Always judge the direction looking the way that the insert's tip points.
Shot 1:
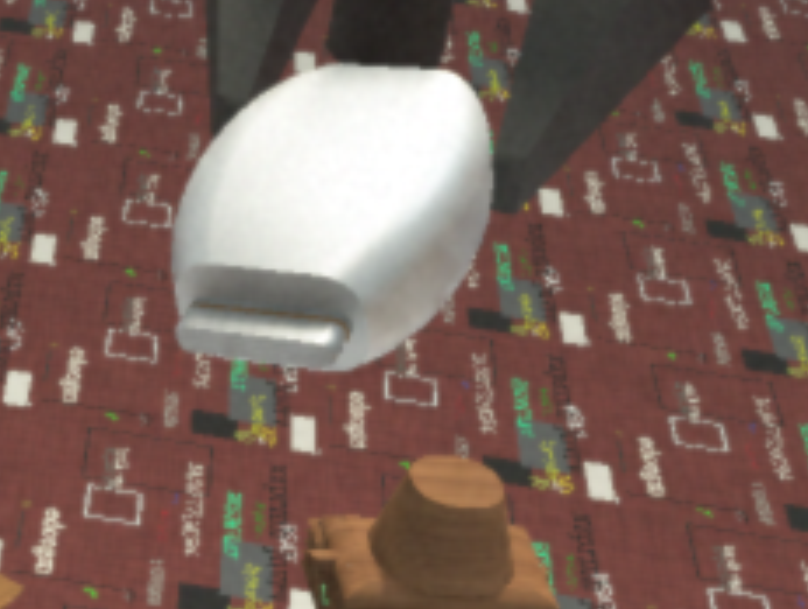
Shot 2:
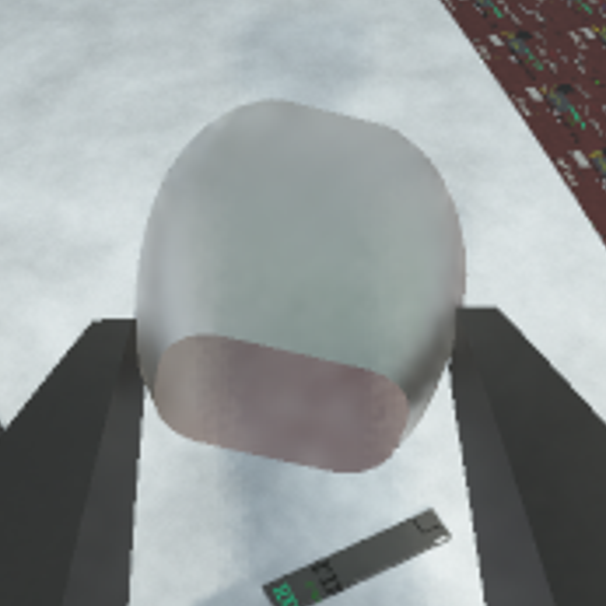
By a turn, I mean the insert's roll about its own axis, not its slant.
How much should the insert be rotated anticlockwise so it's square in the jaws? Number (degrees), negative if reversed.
+14

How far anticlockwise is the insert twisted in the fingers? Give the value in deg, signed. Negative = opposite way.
-14
